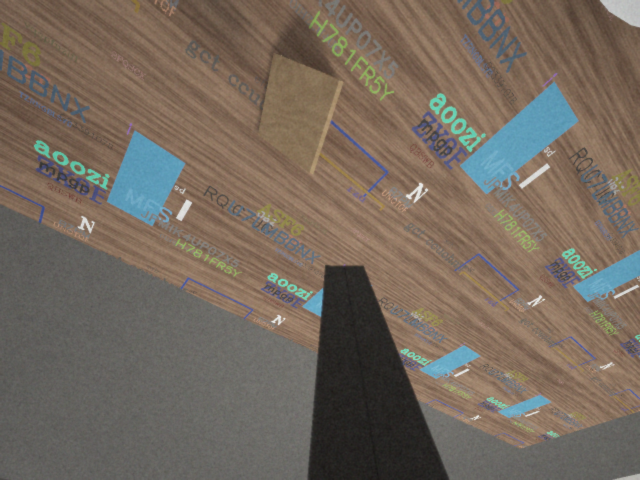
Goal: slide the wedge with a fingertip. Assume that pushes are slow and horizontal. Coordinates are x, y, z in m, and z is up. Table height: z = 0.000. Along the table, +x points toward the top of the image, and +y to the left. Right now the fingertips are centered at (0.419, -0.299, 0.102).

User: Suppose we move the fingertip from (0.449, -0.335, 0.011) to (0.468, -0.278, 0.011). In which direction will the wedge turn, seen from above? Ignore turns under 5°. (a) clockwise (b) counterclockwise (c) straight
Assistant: b
